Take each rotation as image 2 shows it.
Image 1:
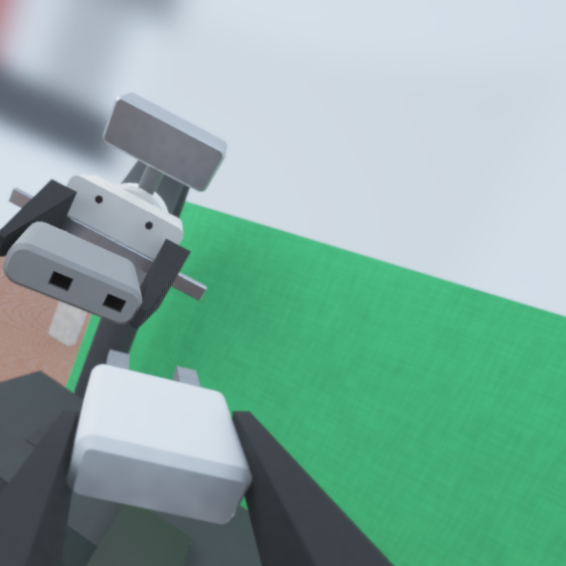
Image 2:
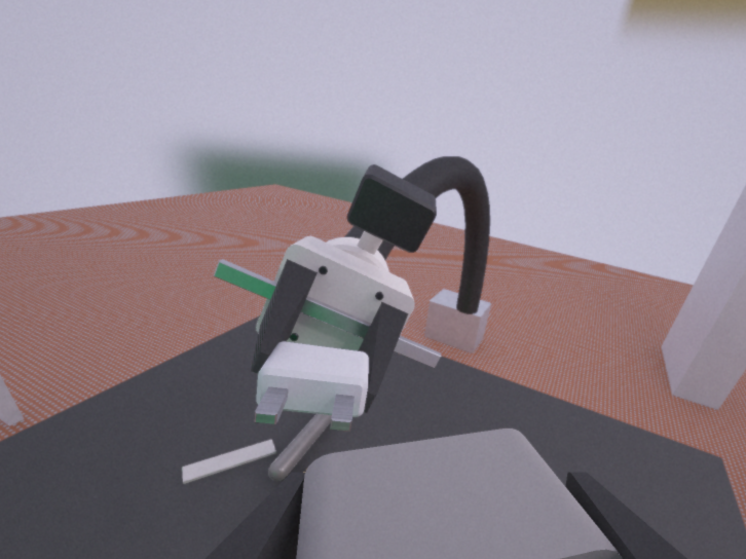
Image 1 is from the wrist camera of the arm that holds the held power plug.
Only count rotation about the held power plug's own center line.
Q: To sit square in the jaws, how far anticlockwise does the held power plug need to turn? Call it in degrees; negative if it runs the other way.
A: -16
